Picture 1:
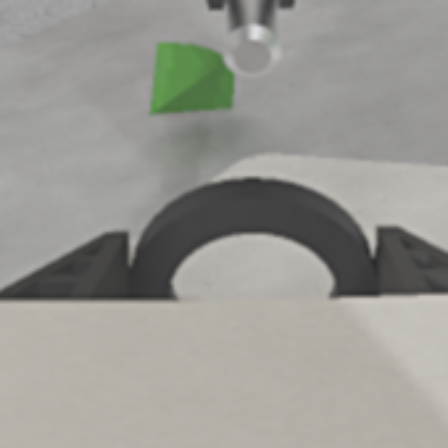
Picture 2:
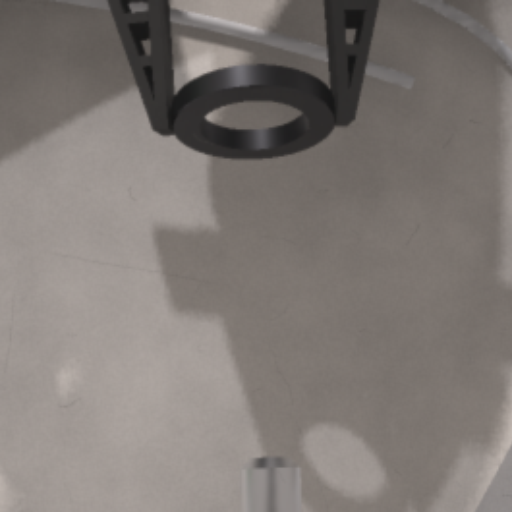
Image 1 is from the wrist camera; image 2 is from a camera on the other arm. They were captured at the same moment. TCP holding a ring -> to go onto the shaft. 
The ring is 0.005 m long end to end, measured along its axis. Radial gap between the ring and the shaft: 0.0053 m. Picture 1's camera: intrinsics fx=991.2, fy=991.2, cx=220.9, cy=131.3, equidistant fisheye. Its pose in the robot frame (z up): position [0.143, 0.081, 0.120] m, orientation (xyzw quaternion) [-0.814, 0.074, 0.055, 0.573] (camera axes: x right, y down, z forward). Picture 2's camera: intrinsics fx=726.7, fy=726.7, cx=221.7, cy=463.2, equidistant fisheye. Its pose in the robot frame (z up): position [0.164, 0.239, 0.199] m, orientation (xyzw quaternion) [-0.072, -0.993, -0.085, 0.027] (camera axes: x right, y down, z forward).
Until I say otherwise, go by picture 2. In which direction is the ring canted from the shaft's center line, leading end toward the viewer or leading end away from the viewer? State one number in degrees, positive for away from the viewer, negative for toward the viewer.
0
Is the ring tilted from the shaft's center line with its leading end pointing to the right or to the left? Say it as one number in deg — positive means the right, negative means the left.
0
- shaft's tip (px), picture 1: (252, 56)
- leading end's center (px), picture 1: (253, 277)
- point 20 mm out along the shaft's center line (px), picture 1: (252, 108)
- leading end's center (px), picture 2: (254, 126)
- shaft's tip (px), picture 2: (269, 457)
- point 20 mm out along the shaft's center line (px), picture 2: (265, 349)
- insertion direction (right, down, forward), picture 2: [0.04, 1.00, -0.02]
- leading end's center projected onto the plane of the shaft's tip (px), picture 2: (269, 457)
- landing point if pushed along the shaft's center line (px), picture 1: (252, 56)
